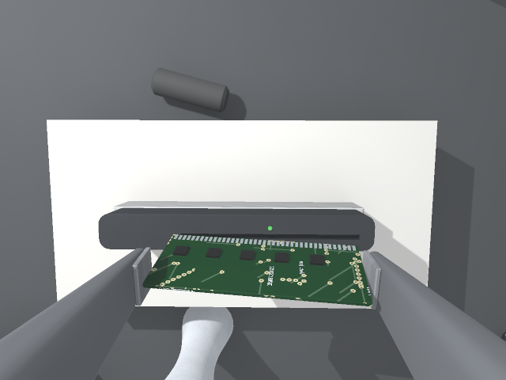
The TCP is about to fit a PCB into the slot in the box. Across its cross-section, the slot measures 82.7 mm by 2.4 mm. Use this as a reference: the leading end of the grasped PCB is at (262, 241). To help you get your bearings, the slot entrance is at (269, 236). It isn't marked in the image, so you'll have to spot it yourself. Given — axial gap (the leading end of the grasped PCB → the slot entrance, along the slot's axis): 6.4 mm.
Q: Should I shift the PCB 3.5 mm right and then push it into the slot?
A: No. Swing the PCB's tail end 6.8 degrees right and 19.4 degrees up in the image, pivoting on its leading end. Then make that move, and guide it straight in.
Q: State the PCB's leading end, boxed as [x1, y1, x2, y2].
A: [177, 234, 353, 248]
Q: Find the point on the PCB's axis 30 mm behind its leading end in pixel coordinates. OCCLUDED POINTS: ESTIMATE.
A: (253, 287)
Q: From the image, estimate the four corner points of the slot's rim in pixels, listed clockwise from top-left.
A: (183, 233), (357, 234), (357, 239), (183, 238)
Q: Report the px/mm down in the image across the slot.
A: 2.1
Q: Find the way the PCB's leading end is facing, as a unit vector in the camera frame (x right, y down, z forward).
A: [0.13, -0.43, 0.89]
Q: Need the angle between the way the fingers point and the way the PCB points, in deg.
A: 12.7 degrees
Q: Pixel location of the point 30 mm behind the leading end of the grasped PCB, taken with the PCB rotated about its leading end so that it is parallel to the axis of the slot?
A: (263, 262)
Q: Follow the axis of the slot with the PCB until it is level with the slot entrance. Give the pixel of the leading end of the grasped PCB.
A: (262, 237)
